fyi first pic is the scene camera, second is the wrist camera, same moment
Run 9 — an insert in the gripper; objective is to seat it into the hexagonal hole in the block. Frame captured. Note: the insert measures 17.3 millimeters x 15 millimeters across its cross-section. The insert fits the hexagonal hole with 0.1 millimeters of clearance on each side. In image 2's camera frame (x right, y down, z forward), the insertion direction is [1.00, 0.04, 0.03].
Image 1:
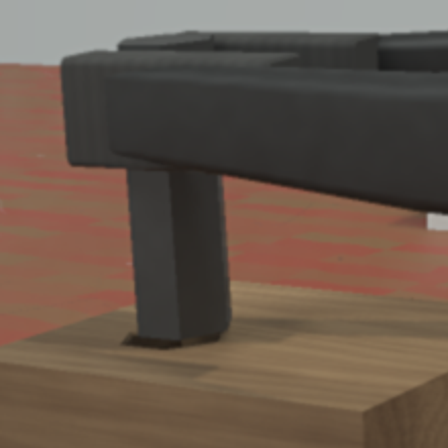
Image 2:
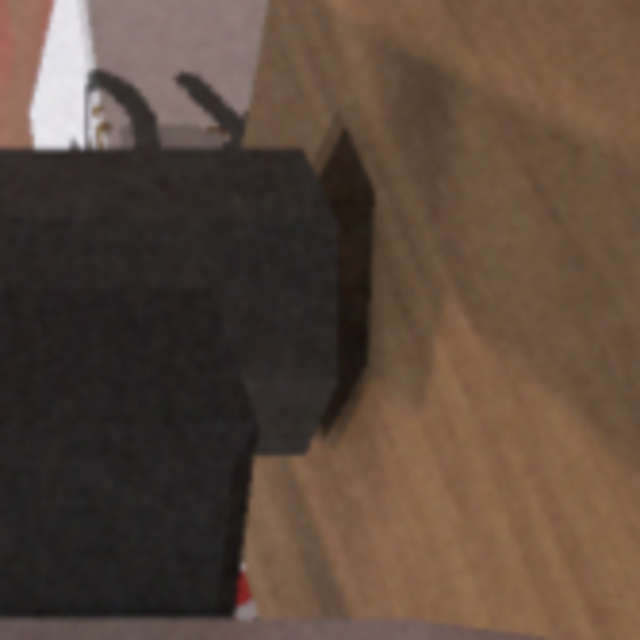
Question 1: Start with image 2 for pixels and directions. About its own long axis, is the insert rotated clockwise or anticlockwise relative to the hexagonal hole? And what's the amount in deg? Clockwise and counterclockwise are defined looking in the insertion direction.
Anticlockwise, 3 degrees

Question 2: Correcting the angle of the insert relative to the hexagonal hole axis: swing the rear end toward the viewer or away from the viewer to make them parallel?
Toward

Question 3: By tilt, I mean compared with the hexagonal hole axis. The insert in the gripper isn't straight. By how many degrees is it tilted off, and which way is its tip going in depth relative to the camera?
2°, tip toward the camera

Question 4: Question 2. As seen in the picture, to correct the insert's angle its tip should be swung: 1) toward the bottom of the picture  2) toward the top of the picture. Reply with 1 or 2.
1

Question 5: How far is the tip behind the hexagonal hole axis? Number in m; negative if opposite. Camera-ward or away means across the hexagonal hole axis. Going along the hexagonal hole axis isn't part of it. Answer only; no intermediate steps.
-0.002
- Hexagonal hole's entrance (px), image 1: (173, 336)
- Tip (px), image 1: (185, 326)
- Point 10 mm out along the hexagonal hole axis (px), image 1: (170, 278)
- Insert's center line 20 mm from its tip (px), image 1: (177, 210)
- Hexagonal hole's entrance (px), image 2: (331, 274)
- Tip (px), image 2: (304, 301)
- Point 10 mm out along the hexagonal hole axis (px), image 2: (156, 267)
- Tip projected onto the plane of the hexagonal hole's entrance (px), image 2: (341, 302)
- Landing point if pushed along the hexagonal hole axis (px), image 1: (186, 338)
